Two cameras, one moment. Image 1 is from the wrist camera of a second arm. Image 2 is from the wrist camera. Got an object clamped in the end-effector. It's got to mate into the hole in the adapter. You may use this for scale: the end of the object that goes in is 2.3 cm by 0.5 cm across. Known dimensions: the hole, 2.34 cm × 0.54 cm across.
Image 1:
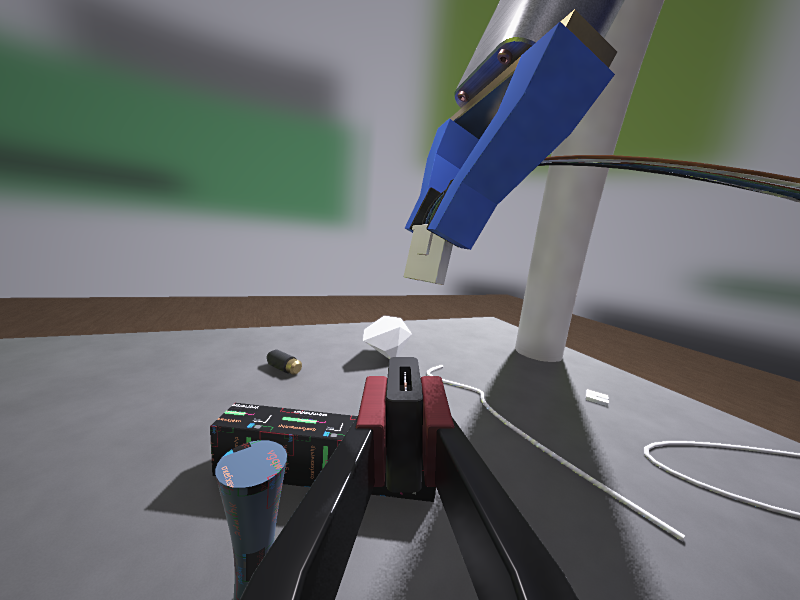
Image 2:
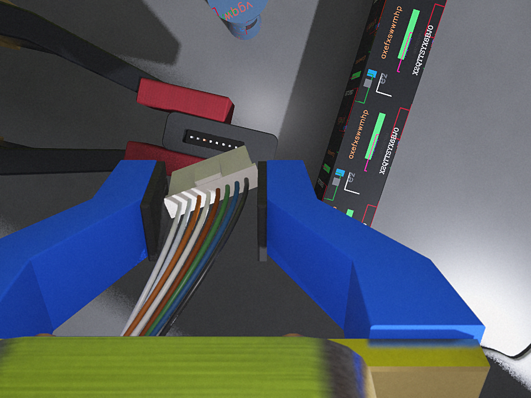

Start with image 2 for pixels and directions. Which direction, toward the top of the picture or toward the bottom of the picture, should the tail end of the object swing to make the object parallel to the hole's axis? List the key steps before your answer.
Leading end at (211, 166)
20 mm back along its center line: (212, 187)
If it were straight, that would be at (204, 168)
The difference has a component of 19.1 px toward the bottom of the picture
At about 3.91 px/mm, that's 19.1 / 3.91 = 4.9 mm
Its tail end leans asin(4.9 / 20) = 14° that way, so its leading end points toward the top of the picture
=> Up
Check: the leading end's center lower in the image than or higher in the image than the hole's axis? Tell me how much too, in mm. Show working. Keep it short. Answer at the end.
Leading end at (211, 166), hole at (213, 142)
Gap along the axis ≈ 42.9 mm
Pushed straight in, it lands at (220, 163)
Its miss has a component of 21.0 px toward the bottom of the picture
Scale that way ≈ 2.63 px/mm
Offset = 21.0 / 2.63 = 8.0 mm
=> Lower, 8.0 mm
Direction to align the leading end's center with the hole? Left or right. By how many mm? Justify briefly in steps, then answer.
Leading end at (211, 166), hole at (213, 142)
Gap along the axis ≈ 42.9 mm
Pushed straight in, it lands at (220, 163)
Its miss has a component of 6.8 px right
Scale that way ≈ 2.63 px/mm
Offset = 6.8 / 2.63 = 2.6 mm
=> Left, 2.6 mm
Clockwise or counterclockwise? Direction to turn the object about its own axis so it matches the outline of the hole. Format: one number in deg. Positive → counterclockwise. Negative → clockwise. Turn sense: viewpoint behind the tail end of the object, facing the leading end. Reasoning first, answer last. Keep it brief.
Across its leading end, its midline runs from (174, 179) to (247, 152)
Matched to the hole, that would run from (172, 158) to (249, 173)
So it's rolled about 33° counterclockwise
=> -33
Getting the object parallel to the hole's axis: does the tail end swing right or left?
Left
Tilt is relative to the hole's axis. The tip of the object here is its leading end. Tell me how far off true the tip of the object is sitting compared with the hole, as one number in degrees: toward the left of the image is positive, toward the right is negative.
6°
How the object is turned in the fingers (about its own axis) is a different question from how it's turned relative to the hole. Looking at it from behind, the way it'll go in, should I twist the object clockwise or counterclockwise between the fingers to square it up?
clockwise
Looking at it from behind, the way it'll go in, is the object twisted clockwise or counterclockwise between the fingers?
counterclockwise
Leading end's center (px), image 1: (422, 281)
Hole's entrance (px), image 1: (405, 377)
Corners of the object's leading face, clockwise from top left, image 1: (402, 277), (435, 283), (444, 285), (411, 279)
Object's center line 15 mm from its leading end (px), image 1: (430, 246)
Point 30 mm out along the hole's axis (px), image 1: (405, 312)
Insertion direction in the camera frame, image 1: [0.00, 0.98, 0.21]
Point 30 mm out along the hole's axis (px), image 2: (206, 140)
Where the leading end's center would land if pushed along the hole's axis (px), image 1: (420, 373)
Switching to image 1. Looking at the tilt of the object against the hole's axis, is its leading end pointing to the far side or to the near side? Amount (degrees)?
Near side, 9°
